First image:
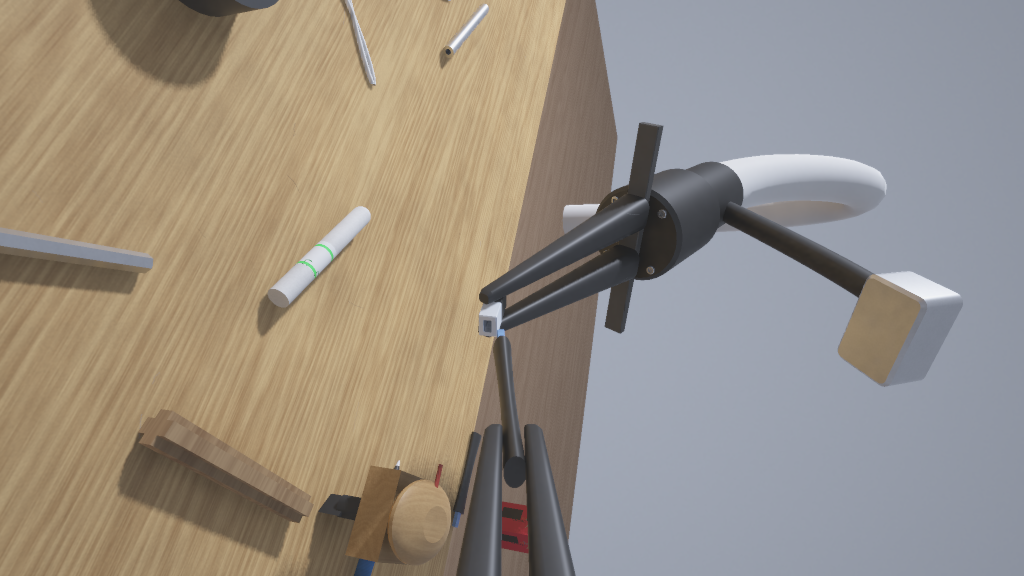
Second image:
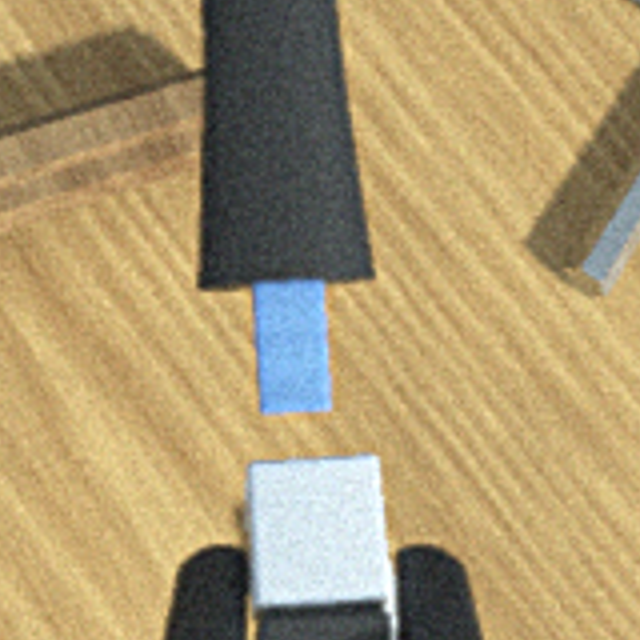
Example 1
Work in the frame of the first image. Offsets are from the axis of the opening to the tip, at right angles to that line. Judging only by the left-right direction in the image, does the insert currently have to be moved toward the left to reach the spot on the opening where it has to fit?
Yes

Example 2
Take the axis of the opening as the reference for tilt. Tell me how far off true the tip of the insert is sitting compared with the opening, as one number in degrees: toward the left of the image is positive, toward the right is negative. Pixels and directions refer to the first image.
14°

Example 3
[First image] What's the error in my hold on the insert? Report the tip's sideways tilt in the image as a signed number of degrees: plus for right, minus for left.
-14°
